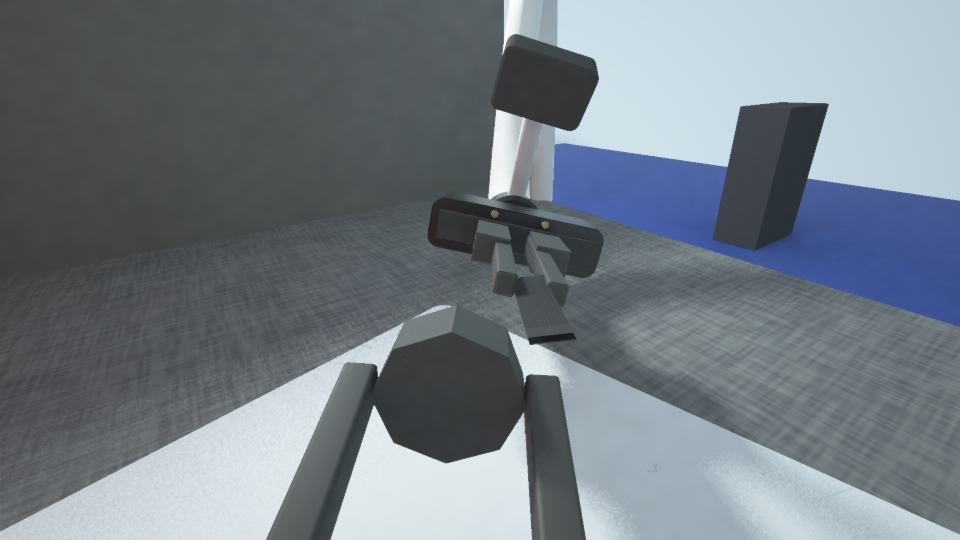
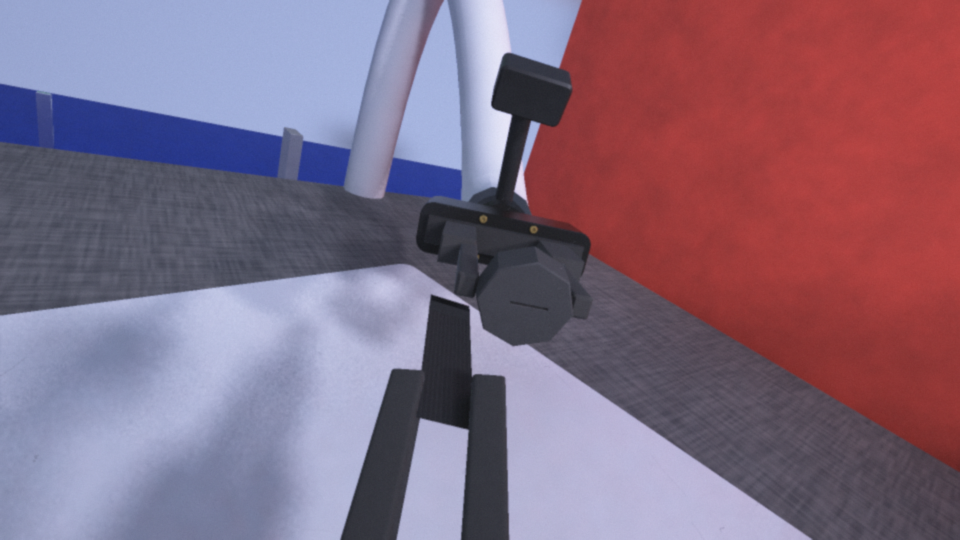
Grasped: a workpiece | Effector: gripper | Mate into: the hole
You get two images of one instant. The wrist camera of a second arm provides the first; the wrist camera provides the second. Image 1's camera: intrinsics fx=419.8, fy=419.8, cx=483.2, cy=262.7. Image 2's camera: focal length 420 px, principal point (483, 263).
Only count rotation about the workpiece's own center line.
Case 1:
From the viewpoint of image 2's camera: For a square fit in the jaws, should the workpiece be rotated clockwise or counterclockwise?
Counterclockwise
